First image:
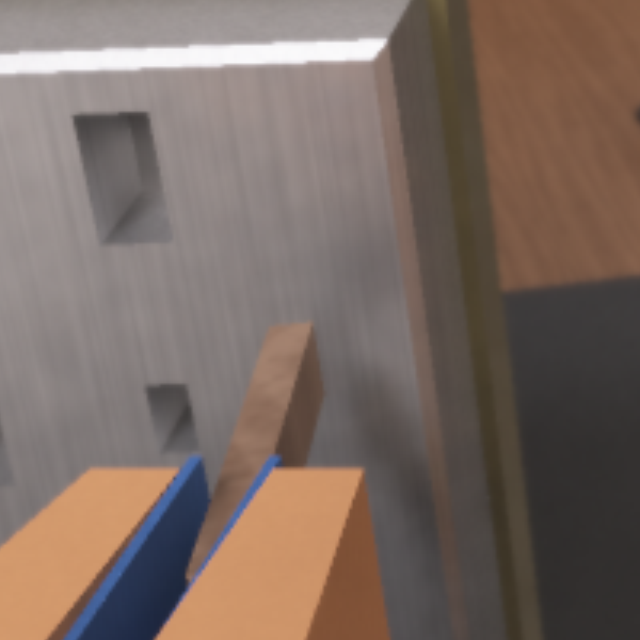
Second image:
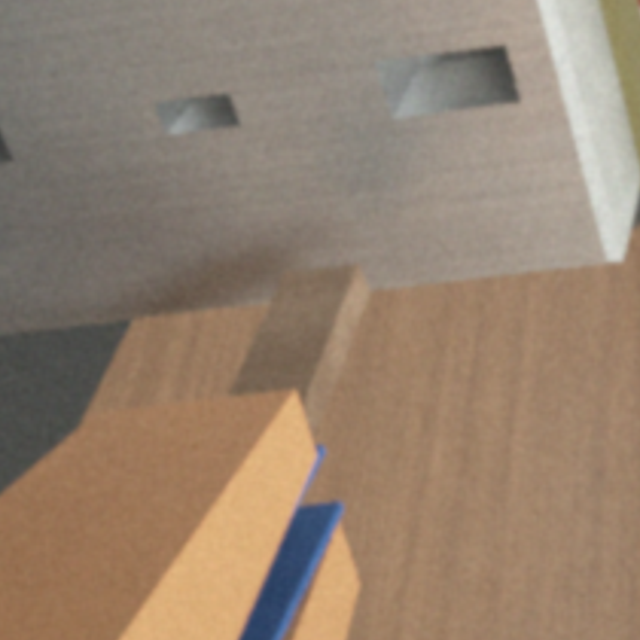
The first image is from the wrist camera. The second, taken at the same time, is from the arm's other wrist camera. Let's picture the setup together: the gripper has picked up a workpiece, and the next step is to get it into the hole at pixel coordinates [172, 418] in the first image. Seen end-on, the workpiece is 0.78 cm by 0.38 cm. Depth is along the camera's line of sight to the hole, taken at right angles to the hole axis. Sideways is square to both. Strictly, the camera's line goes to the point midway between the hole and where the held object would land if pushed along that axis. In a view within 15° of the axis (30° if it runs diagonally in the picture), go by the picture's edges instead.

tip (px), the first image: [298, 358]
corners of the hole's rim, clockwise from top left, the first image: [144, 385], [186, 383], [200, 451], [159, 453]
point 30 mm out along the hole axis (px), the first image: [50, 635]
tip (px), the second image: [328, 279]
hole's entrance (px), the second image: [197, 113]
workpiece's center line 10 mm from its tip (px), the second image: [298, 351]
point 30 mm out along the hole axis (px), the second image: [59, 296]
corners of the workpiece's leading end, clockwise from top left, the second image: [285, 269], [359, 261], [371, 288], [297, 297]
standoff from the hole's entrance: 8.9 mm
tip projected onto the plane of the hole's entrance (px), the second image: [354, 227]
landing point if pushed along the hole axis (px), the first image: [322, 306]
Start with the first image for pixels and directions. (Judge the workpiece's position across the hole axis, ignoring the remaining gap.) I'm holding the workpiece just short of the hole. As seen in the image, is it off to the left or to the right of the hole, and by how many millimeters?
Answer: To the right, 7.6 mm
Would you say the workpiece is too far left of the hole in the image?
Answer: No
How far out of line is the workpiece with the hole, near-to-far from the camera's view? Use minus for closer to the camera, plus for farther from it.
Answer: -18.5 mm
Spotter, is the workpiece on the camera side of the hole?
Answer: Yes
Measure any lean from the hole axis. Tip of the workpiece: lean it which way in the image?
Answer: Right
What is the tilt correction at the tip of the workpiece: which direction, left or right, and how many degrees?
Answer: Right, 4.9°
